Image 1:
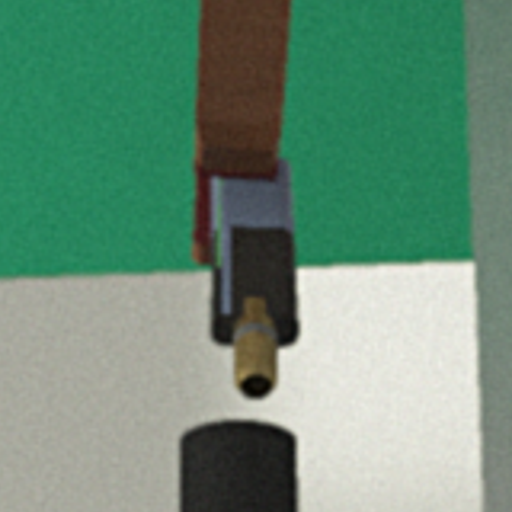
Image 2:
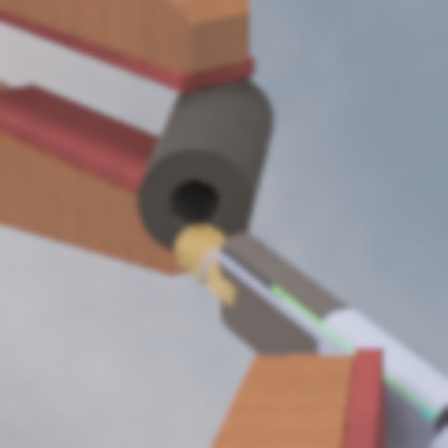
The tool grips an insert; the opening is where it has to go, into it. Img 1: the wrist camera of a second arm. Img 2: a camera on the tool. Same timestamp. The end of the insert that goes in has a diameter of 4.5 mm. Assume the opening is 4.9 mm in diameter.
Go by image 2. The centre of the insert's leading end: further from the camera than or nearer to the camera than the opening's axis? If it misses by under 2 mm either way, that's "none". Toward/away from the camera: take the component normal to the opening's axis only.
none
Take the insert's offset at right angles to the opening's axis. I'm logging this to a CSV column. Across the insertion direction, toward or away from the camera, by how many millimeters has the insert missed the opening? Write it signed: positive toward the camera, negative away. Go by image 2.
-1.5
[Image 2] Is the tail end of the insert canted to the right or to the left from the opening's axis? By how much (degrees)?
31 degrees right
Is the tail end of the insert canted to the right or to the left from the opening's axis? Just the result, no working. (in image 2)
Right
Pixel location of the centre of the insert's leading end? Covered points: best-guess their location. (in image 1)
(256, 386)
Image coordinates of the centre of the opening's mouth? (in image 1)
(238, 441)
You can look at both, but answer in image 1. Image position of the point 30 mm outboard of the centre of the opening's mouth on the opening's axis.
(236, 169)
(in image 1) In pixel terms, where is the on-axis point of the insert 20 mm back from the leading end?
(254, 280)
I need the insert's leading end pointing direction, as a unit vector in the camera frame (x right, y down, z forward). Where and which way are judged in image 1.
[0.03, 0.53, -0.85]
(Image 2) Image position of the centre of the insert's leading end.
(192, 243)
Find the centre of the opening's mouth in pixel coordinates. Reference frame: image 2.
(195, 203)
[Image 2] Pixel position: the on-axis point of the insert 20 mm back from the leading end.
(293, 324)
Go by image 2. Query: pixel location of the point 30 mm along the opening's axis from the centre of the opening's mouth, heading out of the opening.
(150, 340)
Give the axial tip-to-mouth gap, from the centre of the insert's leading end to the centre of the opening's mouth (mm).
5.8
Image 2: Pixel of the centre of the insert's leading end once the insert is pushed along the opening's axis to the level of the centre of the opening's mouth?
(199, 220)
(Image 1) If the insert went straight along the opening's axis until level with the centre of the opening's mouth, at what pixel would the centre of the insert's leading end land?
(256, 442)
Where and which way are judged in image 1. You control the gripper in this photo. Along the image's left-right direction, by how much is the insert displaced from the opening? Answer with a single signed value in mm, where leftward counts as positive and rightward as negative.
-1.7 mm
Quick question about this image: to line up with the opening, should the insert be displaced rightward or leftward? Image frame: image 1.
It should be displaced leftward.
